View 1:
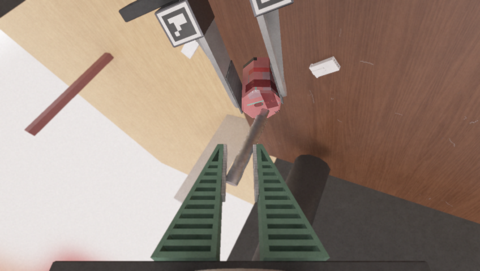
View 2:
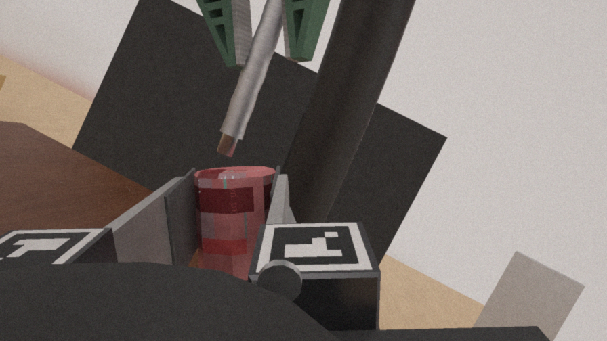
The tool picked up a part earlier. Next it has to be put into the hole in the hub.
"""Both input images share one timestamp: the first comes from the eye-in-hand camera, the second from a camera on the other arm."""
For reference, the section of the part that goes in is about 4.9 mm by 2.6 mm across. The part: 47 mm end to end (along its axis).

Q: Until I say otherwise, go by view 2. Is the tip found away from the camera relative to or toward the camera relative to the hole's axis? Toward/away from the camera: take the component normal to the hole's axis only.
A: away

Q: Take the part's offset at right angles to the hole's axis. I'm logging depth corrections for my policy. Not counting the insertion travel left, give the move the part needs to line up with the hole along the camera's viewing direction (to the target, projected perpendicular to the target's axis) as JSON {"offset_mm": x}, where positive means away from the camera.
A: {"offset_mm": -1.7}

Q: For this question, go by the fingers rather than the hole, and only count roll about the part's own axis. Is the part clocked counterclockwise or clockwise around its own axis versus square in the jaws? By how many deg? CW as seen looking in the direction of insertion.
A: Unclear from this view: somewhere between 4.0° counterclockwise and 32.0° counterclockwise. A closer look or another angle would help.

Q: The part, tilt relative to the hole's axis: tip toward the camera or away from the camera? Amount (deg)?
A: 6.3° away

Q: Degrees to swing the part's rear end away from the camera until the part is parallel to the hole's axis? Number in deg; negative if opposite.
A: 6.3

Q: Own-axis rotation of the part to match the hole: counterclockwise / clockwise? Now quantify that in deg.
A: Hard to tell from this view: somewhere between 3.0° counterclockwise and 31.0° counterclockwise. I'd look again from closer, or from another side.

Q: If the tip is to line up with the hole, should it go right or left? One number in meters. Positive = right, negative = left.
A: 0.0035
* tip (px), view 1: (265, 110)
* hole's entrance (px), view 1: (258, 104)
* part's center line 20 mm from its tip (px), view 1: (252, 137)
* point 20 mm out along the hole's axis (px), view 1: (259, 131)
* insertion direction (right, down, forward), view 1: [0.03, -0.78, 0.62]
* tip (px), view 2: (224, 154)
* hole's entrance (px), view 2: (237, 170)
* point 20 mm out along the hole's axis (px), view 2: (234, 100)
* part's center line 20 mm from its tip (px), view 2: (247, 88)
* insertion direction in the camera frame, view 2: [0.03, 0.99, 0.10]
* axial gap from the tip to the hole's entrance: 0.0048 m
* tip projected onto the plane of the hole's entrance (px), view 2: (225, 170)
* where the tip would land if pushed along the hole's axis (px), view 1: (265, 104)

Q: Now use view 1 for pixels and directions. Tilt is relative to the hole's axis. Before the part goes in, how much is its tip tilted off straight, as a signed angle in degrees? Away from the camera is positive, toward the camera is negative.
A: -4.8°

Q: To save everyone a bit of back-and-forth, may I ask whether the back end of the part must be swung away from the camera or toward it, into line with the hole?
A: Toward
